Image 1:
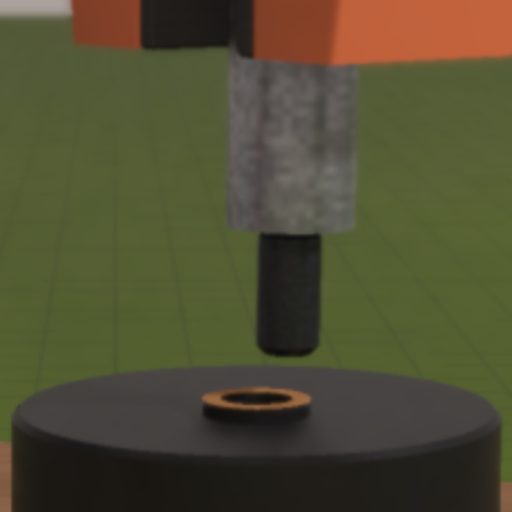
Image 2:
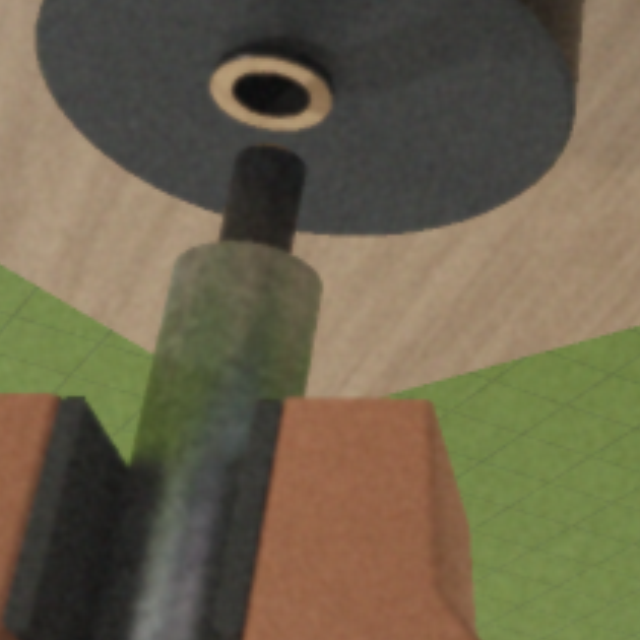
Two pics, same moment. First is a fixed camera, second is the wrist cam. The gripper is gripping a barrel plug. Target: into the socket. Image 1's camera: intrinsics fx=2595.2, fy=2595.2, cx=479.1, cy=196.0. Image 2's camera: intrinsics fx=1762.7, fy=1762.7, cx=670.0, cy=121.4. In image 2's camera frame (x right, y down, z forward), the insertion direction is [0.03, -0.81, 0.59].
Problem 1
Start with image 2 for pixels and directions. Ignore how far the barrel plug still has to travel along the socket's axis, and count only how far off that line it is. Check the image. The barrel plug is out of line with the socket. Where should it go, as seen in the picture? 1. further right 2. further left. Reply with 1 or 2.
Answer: 2
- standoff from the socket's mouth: 4 mm
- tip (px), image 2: [272, 156]
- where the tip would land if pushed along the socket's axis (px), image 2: [279, 120]
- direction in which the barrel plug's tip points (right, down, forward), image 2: [0.03, -0.82, 0.58]
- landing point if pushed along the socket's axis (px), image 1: [287, 394]
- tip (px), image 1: [287, 353]
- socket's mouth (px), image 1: [256, 398]
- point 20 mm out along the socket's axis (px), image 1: [258, 164]
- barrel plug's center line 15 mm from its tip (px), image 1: [291, 179]

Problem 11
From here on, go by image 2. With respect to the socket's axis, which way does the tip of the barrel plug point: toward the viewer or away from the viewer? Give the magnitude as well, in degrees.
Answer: 1 degree toward

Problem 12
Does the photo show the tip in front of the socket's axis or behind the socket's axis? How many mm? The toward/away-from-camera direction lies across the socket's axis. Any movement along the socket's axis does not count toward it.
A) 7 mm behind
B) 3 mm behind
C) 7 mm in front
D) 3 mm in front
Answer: B

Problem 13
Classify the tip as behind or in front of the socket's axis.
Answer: behind
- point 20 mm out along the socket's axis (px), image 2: [225, 321]
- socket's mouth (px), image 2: [271, 94]
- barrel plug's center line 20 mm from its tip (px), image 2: [227, 389]
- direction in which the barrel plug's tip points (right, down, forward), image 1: [-0.03, 0.99, 0.10]
